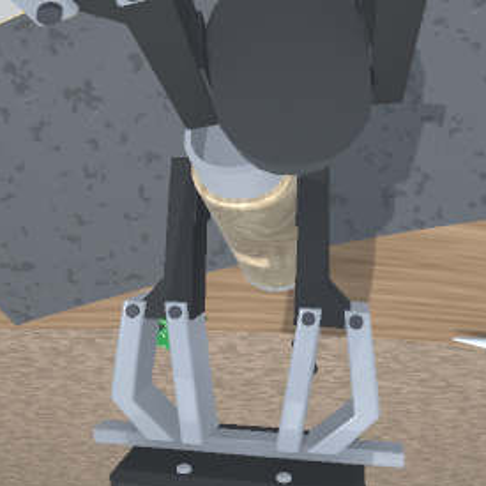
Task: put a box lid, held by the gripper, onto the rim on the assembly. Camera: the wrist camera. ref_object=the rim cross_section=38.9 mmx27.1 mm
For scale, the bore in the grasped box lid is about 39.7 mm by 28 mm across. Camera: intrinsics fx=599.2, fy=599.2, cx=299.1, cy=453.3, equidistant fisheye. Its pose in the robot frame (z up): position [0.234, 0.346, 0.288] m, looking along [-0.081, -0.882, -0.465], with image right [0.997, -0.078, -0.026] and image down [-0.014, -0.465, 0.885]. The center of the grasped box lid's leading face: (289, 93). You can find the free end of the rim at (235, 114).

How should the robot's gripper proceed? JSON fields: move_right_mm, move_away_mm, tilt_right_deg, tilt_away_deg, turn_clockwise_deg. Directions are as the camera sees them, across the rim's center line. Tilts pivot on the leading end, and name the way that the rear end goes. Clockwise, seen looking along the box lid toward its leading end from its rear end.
{"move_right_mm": -15.1, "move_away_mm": 4.6, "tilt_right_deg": 0, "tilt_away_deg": 23, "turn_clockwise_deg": 11}

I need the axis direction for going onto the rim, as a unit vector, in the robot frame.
[-0.01, -0.88, -0.47]

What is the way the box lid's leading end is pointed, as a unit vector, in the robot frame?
[-0.08, -0.63, -0.77]

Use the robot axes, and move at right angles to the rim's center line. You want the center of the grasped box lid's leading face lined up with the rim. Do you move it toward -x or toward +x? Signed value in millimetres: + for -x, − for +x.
15.7

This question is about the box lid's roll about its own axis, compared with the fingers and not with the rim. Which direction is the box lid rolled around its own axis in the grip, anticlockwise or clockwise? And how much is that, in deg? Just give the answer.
0 degrees

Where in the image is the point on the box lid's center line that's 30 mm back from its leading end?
(288, 65)

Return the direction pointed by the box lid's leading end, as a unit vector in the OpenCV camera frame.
[-0.01, -0.38, 0.92]

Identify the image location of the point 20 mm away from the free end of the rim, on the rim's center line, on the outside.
(222, 74)

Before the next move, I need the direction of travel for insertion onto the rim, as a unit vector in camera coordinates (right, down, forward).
[0.07, 0.00, 1.00]

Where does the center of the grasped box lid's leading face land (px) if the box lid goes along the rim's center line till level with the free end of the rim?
(292, 114)

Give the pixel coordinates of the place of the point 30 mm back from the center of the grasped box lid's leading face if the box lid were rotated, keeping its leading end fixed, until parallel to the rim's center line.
(277, 20)
